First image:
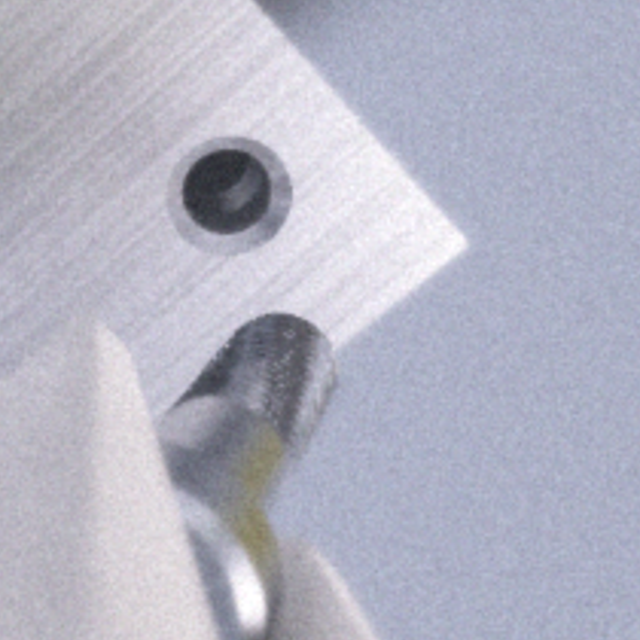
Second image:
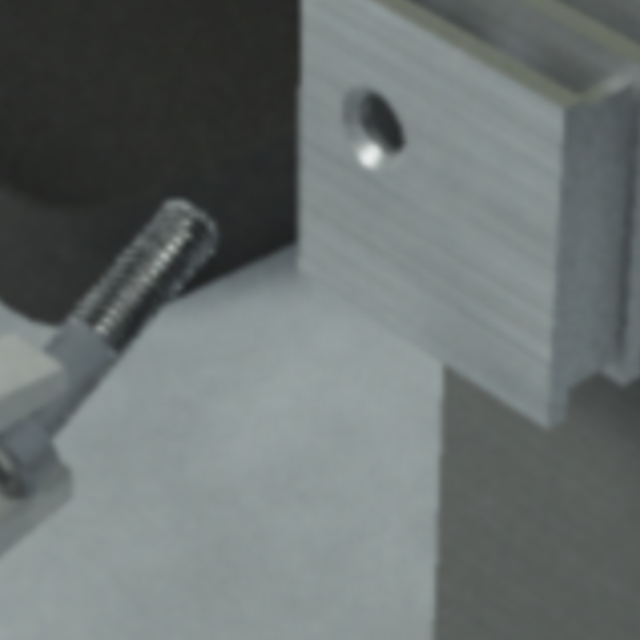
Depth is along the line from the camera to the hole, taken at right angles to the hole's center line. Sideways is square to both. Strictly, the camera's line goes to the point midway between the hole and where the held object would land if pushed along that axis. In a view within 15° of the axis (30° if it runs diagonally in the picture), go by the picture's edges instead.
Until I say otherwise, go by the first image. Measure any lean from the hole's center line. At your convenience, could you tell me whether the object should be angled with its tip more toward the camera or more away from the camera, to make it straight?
Toward
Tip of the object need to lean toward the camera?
Yes
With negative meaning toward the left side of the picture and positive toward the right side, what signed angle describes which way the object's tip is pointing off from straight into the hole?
+15°
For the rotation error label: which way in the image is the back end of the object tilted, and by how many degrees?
Left, 15°
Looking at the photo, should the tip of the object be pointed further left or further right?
It should be pointed further left.
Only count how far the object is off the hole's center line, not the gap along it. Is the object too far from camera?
Yes
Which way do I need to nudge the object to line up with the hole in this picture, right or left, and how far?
Right, 2.5 mm
